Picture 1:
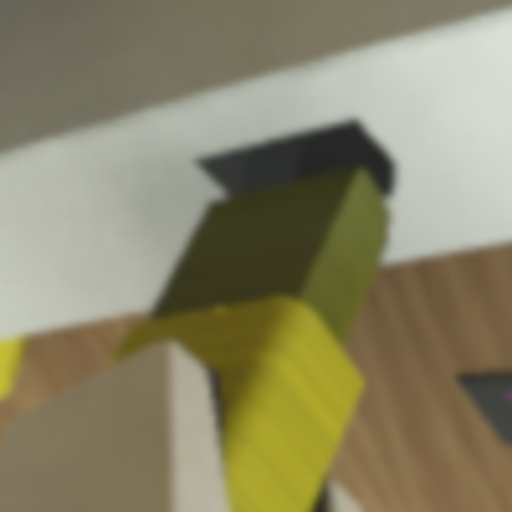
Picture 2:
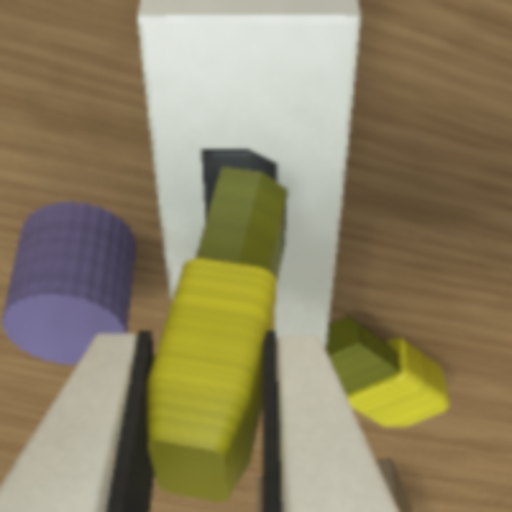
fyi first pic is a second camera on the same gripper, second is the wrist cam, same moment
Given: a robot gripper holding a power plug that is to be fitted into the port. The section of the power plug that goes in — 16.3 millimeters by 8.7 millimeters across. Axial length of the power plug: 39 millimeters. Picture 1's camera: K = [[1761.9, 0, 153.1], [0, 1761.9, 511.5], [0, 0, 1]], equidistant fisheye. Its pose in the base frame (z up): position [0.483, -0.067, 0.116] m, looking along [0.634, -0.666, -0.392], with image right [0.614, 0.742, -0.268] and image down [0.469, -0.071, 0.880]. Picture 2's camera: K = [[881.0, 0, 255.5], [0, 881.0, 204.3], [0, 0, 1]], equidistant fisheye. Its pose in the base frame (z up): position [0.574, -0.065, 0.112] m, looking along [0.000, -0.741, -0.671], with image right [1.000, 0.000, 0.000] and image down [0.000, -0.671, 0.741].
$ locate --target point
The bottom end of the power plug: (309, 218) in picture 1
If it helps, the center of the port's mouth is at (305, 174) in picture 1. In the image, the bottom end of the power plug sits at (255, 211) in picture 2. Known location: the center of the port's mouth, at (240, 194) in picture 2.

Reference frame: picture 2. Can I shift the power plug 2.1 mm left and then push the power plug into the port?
Not yet. Swing the power plug's tail end 11° right, pivoting on its tip. Then make that move, and push it straight in.
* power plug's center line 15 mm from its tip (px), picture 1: (249, 344)
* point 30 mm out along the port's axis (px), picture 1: (217, 477)
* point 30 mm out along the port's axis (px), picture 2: (237, 381)
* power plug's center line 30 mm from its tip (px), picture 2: (207, 401)
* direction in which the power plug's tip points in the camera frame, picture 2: [0.18, -0.73, 0.66]
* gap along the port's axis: 3.2 mm
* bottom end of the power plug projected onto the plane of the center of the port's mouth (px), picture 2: (255, 194)
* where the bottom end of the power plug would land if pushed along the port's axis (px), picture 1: (318, 188)
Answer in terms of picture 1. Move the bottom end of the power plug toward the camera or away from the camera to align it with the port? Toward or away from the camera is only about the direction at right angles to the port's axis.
toward
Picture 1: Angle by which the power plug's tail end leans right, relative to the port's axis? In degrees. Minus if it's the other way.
-8
